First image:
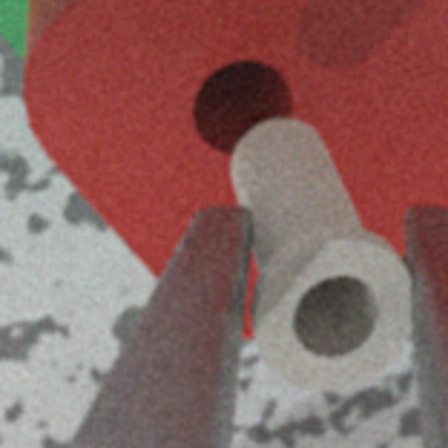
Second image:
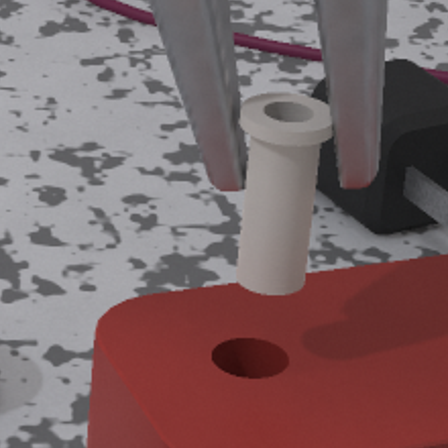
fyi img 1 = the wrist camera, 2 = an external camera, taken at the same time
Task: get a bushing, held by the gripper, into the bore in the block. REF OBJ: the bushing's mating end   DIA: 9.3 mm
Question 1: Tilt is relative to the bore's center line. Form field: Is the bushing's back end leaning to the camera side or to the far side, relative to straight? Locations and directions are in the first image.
The back end leans 2° to the camera side.

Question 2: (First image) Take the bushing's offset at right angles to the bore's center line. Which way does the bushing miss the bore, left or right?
right

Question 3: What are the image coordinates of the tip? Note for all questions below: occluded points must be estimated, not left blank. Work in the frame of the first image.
(279, 164)

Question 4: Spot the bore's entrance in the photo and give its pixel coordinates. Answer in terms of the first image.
(243, 108)

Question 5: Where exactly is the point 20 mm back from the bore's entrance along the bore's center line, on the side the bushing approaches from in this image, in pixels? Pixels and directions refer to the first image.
(276, 209)

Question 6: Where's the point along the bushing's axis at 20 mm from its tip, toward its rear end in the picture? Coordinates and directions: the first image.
(323, 282)

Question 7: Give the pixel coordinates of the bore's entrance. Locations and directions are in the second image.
(250, 357)

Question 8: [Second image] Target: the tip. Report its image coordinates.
(270, 278)

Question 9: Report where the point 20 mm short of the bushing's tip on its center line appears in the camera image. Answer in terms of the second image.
(285, 144)

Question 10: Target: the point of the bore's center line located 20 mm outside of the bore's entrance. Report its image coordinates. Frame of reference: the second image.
(263, 228)

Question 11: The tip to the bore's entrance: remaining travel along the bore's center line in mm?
12.6 mm

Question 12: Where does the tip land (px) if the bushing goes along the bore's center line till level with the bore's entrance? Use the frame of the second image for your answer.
(262, 359)

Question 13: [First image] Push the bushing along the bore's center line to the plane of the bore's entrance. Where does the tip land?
(258, 105)
